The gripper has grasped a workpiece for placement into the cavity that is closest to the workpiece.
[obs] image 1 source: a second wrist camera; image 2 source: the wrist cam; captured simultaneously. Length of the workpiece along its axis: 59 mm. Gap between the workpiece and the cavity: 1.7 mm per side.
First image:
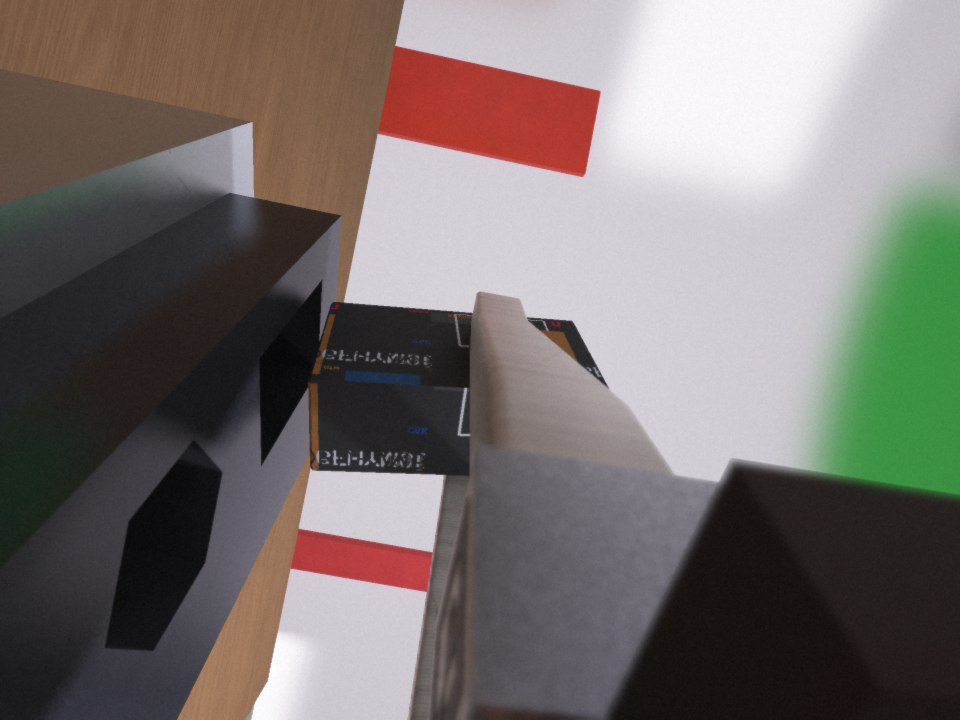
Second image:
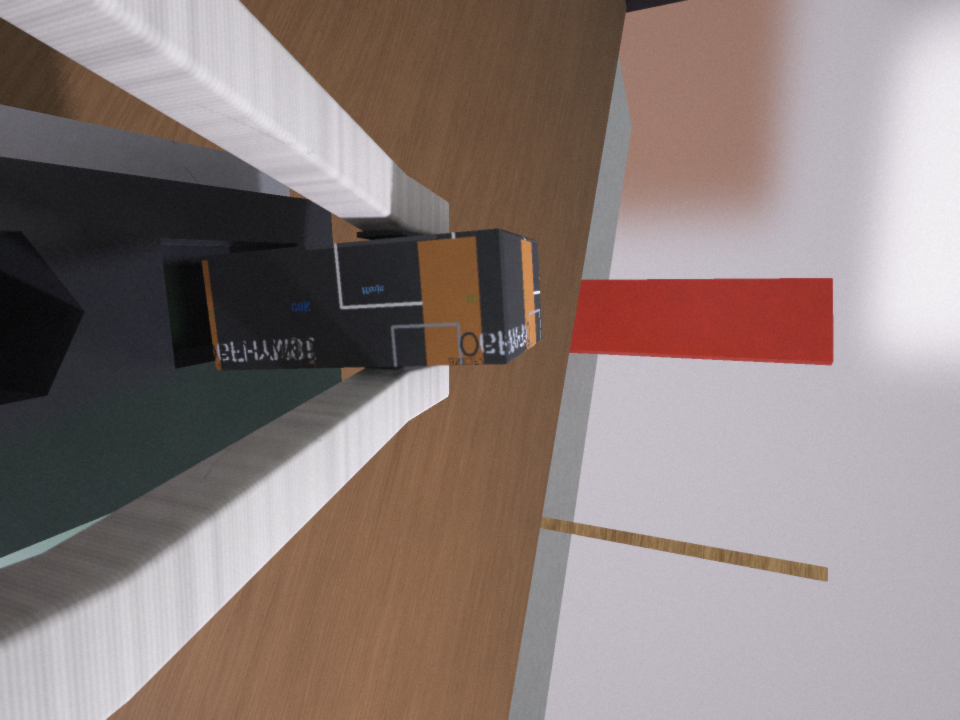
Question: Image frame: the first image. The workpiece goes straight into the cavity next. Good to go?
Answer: Not yet. Tilt the workpiece's tail end 7.5° toward the bottom of the picture and 5.7° to the near side, pivoting on its tip. Move the workpiece 1.9 mm toward the top of the picture. Then guide it straight in.

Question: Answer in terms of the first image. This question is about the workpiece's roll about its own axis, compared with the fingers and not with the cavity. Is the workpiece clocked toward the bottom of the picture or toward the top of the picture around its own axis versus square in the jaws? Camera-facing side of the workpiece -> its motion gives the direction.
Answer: down

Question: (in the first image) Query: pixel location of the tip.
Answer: (321, 379)

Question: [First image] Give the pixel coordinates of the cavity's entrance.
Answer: (294, 365)

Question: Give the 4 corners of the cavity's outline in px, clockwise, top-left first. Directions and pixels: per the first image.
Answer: (322, 279), (318, 370), (261, 466), (259, 358)

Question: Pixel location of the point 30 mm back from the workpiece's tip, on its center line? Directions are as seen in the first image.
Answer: (457, 387)

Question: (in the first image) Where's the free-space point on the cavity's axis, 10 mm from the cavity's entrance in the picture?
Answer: (340, 374)

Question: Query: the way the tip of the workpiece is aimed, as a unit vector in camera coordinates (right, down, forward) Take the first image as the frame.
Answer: [-0.99, -0.07, -0.16]

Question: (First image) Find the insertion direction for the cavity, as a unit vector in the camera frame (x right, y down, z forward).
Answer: [-0.98, -0.19, -0.05]

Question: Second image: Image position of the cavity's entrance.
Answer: (242, 298)

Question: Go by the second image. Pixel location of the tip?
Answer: (262, 308)

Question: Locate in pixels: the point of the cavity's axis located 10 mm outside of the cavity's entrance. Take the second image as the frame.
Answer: (276, 299)

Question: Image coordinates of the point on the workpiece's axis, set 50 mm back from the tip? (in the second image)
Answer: (479, 296)

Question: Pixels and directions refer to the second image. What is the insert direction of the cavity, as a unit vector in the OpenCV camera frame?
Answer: [-0.91, -0.05, 0.42]

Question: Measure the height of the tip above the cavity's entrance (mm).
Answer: 6.1 mm

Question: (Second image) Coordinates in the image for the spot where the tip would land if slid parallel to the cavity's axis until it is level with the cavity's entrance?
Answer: (242, 308)

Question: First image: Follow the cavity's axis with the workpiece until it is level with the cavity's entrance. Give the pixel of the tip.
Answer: (293, 374)
